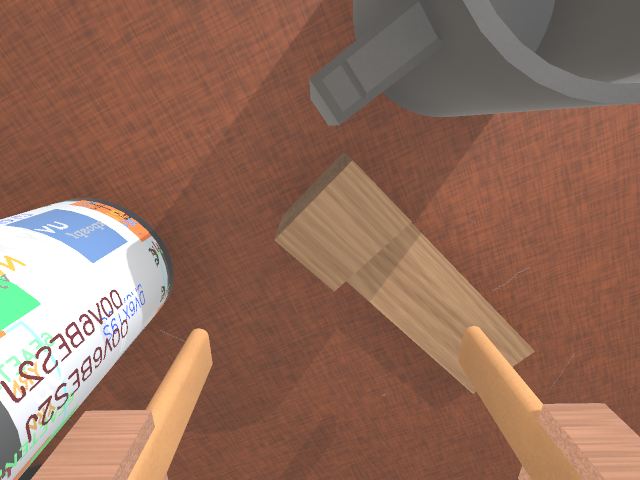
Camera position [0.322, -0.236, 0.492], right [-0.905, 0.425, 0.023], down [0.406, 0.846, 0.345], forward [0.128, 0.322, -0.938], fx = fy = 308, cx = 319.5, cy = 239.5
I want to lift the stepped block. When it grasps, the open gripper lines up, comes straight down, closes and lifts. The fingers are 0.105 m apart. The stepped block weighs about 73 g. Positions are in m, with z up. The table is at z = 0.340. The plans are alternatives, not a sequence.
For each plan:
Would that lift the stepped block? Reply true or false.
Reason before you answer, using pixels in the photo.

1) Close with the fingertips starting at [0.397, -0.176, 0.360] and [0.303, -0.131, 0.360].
Open fingertips: [227, 313] and [437, 311]
Their height above the table: 0.020 m
Way in: clear.
Between the pads: nothing. They close 0.007 m short of it.
Answer: false

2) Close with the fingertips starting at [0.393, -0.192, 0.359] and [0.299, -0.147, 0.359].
Open fingertips: [217, 282] and [434, 281]
Their height above the table: 0.019 m
Way in: clear.
The fingers overlap it by 0.018 m from their tips.
They meet a corner or a slope.
That's too steep for friction to hold.
Answer: false

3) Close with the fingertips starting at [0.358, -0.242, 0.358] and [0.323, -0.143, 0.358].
Open fingertips: [227, 151] and [389, 305]
Their height above the table: 0.018 m
Way in: clear.
The fingers overlap it by 0.018 m from their tips.
Width at the pads: 0.033 m
Once gripped, the pads press on it head-on.
Weight: about 73 g
Center of mass: [397, 271], 0.046 m horizontally from the middle of where it's gripped
The pads can hold that.
Answer: true

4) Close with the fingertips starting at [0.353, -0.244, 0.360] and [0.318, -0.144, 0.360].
Open fingertips: [236, 143] and [399, 301]
Their height above the table: 0.020 m
Way in: clear.
The fingers overlap it by 0.017 m from their tips.
Width at the pads: 0.033 m
Once gripped, the pads press on it head-on.
Weight: about 73 g
Center of mass: [397, 271], 0.044 m horizontally from the middle of where it's gripped
The pads can hold that.
Answer: true
